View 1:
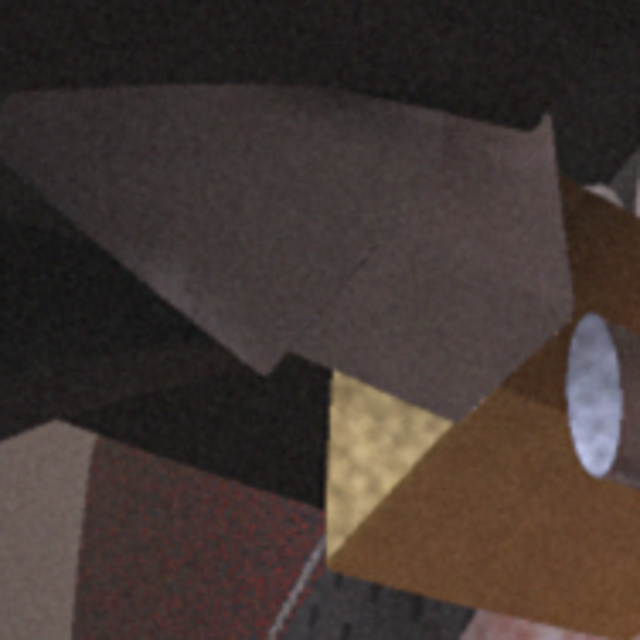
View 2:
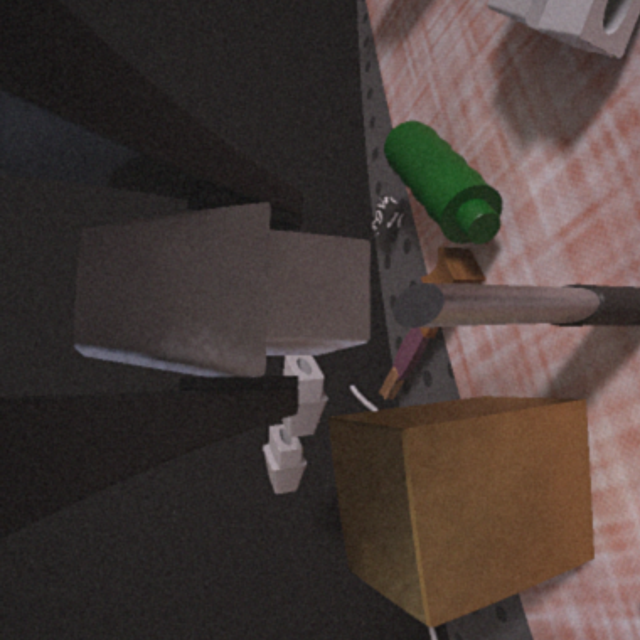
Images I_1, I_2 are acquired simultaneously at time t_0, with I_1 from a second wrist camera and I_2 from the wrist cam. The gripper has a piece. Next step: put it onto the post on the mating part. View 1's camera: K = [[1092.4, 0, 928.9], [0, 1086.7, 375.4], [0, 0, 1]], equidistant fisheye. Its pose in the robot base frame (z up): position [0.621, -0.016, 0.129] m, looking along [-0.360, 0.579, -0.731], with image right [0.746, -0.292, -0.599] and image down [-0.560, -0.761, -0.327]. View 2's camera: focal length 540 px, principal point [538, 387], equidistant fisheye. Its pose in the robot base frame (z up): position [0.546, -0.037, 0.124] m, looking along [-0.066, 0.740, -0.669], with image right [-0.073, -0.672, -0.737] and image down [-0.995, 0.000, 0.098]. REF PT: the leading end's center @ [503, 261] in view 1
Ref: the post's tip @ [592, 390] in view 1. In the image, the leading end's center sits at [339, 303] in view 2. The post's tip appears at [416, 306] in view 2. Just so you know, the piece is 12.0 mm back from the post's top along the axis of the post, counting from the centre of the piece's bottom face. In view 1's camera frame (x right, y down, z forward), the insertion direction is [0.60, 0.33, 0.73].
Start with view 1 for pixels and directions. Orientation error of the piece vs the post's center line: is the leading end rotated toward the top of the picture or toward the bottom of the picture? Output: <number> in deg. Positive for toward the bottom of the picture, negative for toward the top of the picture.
3.1
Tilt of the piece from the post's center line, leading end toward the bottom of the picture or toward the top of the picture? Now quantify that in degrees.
down, 3.1°
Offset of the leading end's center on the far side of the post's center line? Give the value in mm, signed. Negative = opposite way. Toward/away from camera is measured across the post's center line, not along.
6.6
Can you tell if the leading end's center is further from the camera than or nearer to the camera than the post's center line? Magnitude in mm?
further, 6.6 mm
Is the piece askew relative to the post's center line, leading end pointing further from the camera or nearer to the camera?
further
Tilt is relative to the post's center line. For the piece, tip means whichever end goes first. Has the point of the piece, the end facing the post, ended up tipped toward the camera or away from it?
Away from it
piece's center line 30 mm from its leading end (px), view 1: [250, 118]
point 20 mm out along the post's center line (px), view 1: [424, 320]
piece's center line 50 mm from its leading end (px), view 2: [86, 296]
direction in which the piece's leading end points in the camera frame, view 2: [0.74, -0.03, 0.67]
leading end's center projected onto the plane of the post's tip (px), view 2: [391, 302]
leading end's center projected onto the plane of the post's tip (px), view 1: [595, 304]
